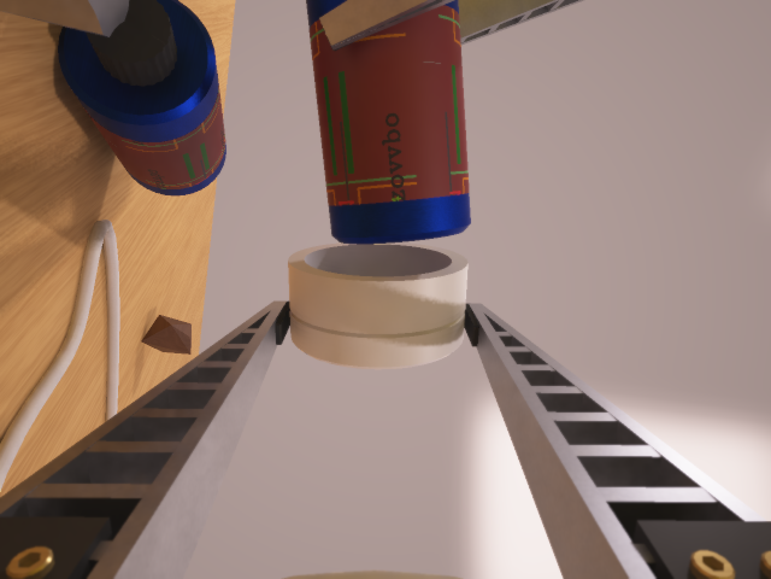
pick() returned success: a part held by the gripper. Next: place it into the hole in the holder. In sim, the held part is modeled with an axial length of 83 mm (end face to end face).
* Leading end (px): [401, 235]
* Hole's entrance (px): [378, 258]
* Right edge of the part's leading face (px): [463, 230]
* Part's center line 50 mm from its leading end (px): [386, 52]
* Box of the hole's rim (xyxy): [304, 244, 451, 276]
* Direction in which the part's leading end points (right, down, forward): [0.09, 0.98, 0.20]
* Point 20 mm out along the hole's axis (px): [379, 190]
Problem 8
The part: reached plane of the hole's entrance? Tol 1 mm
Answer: No
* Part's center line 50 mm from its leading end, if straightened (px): [406, 48]
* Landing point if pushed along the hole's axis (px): [400, 261]
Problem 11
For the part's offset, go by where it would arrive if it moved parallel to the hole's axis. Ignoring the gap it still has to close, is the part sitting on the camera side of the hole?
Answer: Yes
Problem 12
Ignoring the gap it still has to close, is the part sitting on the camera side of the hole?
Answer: Yes
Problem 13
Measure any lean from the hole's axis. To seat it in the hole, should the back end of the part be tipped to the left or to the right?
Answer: right
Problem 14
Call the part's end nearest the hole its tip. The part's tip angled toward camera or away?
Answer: toward
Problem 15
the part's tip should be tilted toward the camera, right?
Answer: no
